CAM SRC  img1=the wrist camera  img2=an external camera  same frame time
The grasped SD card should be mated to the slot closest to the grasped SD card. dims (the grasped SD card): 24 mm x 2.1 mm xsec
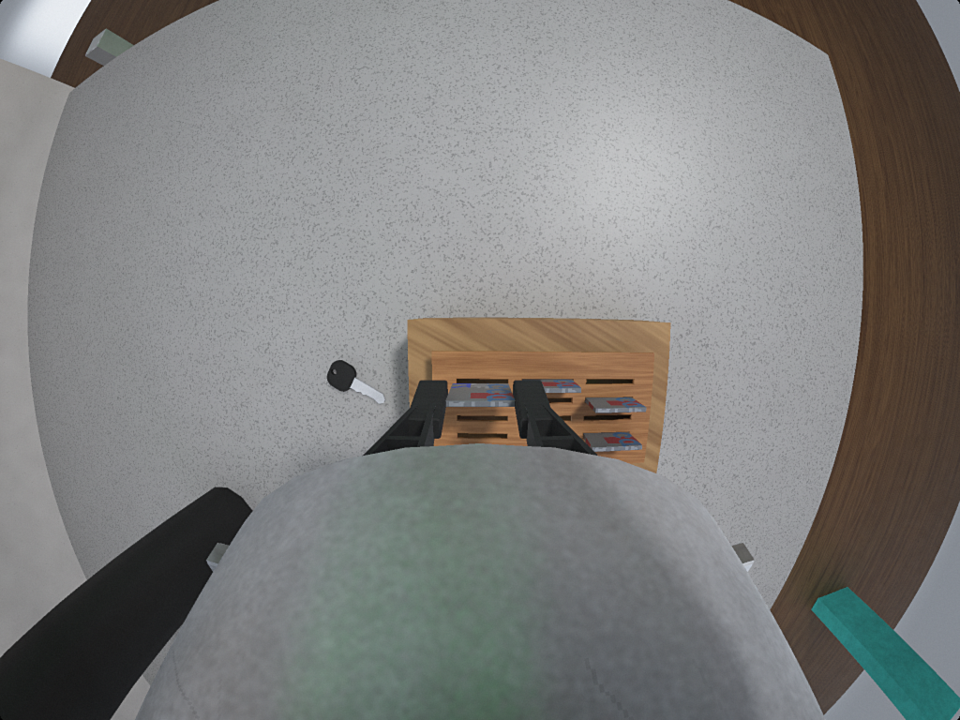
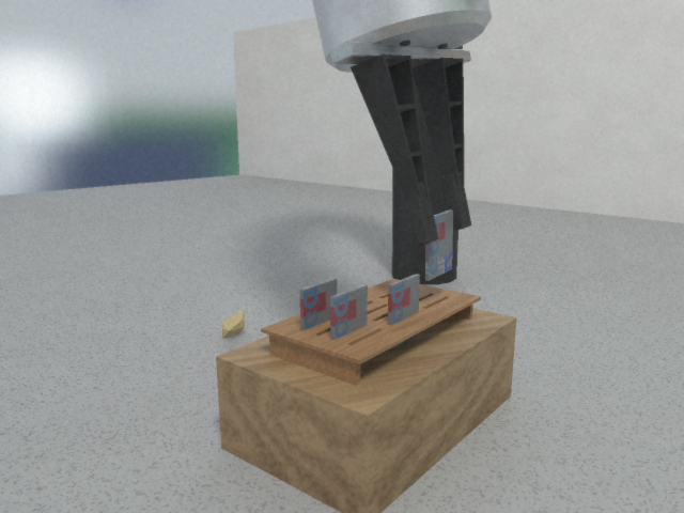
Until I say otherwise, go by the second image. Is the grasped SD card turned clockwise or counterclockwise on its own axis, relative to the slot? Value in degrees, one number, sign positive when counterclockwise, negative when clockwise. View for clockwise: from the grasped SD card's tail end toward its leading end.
0

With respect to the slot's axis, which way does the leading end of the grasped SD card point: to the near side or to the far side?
far side

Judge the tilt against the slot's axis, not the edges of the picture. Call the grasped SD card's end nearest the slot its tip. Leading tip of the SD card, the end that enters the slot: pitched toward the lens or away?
Away
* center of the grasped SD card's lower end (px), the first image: (480, 385)
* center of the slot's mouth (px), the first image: (482, 381)
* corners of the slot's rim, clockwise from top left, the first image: (456, 378), (508, 379), (508, 384), (456, 383)
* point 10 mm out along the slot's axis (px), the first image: (481, 385)
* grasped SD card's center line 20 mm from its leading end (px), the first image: (480, 396)
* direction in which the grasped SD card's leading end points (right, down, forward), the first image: [0.00, -0.13, 0.99]
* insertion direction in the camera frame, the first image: [0.05, -0.13, 0.99]
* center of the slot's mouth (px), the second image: (435, 302)
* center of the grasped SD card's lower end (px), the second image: (439, 274)
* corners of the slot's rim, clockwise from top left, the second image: (421, 307), (445, 296), (449, 297), (425, 308)
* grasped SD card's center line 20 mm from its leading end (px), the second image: (439, 237)
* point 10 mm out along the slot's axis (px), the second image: (436, 283)
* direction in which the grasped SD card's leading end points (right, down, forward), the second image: [0.03, 0.96, 0.28]
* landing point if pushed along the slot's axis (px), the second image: (437, 302)
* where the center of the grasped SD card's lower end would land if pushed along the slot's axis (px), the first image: (481, 379)

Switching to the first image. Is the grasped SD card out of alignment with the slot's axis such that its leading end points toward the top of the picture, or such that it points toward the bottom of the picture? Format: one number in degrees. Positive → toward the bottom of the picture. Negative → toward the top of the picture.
0
